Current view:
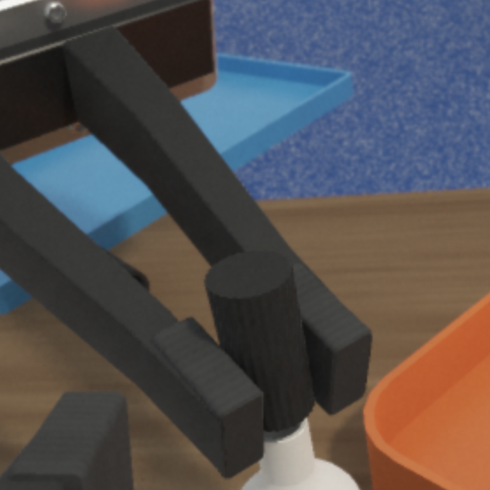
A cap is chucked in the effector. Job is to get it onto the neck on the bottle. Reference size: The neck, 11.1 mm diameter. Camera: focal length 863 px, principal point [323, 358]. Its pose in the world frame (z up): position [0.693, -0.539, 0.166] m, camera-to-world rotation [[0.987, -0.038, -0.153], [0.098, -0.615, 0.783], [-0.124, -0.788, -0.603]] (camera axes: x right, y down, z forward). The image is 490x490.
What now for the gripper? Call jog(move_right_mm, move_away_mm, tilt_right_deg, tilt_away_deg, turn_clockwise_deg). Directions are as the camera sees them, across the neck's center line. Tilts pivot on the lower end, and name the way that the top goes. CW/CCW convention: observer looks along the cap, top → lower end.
jog(0.0, 0.1, 0, 0, 0)
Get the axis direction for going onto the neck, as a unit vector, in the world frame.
[0.00, 0.00, -1.00]
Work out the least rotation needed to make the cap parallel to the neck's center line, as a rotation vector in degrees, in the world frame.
[0, 0, 0]
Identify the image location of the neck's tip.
[279, 422]
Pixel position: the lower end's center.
[275, 405]
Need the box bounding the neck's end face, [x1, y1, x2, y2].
[251, 404, 307, 442]
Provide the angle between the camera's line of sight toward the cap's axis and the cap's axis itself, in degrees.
50
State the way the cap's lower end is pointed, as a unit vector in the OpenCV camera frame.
[0.12, 0.79, 0.60]
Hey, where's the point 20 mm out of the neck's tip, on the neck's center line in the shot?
[262, 340]
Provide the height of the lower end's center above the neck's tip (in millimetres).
4.6
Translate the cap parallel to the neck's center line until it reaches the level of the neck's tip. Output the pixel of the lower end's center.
[279, 422]
